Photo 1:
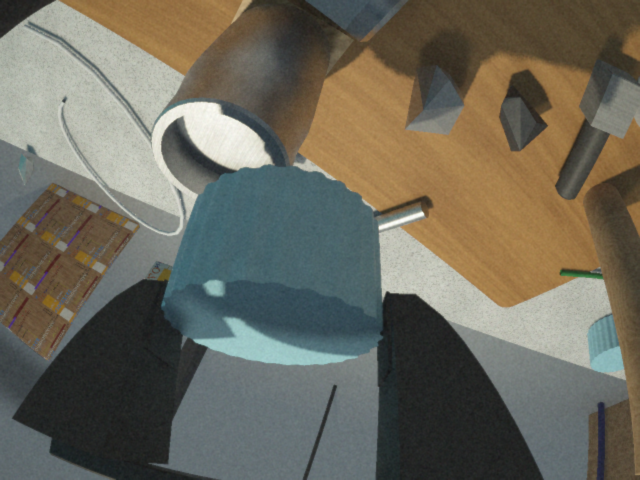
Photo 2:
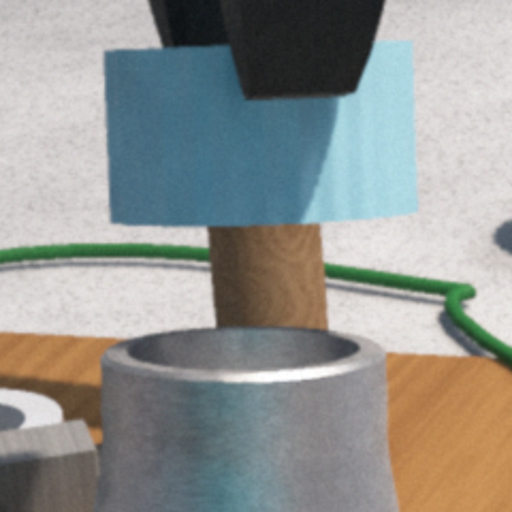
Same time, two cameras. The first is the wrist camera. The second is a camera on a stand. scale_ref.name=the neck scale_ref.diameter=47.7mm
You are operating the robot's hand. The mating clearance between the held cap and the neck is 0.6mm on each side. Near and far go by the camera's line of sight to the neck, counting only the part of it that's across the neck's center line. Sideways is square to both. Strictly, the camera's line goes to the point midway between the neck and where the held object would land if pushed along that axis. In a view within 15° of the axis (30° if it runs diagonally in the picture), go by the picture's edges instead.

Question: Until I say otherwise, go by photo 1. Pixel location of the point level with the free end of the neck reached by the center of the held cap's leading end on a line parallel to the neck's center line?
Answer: (296, 188)
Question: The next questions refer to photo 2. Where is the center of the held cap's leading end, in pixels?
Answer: (264, 216)
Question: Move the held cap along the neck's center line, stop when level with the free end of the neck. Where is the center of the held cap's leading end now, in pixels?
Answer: (265, 322)
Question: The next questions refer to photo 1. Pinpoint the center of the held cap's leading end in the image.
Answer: (284, 235)
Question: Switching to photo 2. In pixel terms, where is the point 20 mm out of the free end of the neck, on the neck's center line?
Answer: (241, 230)
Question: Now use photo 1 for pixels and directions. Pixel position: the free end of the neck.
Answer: (216, 163)
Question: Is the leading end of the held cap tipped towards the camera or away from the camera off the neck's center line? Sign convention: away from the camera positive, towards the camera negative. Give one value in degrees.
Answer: 2.2
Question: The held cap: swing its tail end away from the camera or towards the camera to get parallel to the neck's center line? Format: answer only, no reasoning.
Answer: Away
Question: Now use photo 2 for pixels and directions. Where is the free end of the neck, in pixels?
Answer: (243, 349)
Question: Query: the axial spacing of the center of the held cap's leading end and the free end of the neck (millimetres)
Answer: 18.7 mm
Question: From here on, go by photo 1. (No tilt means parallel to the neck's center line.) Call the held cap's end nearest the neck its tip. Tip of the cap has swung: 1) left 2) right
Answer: 1
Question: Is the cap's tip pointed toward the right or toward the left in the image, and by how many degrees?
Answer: Toward the left, 4.3°
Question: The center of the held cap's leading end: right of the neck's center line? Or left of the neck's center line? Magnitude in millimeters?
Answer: Right, 26.7 mm
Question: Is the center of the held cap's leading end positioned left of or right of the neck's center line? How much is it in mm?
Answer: Right, 26.7 mm
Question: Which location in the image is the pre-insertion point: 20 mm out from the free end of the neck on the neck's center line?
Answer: (193, 211)
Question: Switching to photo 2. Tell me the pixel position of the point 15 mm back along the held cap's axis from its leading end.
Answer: (261, 130)
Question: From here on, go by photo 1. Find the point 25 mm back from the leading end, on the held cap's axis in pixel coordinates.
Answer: (272, 316)
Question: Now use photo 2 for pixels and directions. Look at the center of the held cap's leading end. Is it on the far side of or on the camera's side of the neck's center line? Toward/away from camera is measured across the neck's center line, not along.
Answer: Far side
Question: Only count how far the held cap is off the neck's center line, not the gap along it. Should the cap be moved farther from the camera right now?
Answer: No
